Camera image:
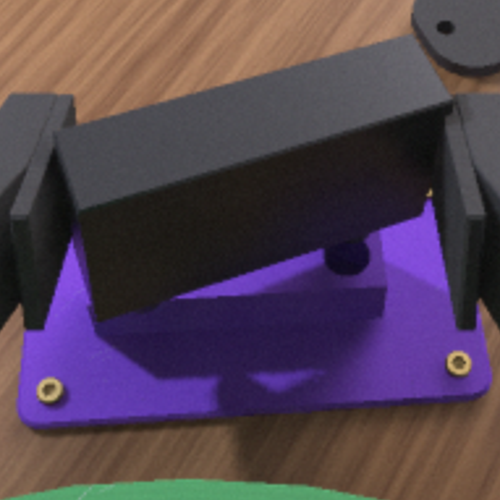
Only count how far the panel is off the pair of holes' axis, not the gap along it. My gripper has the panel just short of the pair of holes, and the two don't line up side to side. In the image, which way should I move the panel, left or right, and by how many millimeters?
Left, 2 mm

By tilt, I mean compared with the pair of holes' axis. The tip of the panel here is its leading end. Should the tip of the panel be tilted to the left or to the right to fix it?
The tip should be tilted to the right.

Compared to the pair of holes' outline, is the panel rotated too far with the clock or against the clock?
against

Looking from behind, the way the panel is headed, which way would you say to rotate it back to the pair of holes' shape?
Clockwise.

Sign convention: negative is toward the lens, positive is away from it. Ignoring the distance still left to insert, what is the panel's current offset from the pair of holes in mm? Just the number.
-1

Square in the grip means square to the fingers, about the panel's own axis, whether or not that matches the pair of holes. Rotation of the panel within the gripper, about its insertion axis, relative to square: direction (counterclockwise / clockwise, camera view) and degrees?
counterclockwise, 22°

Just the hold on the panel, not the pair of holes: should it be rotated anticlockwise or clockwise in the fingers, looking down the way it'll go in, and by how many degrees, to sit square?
Clockwise, 22°

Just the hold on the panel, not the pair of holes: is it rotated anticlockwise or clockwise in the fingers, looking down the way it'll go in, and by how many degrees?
Anticlockwise, 22°
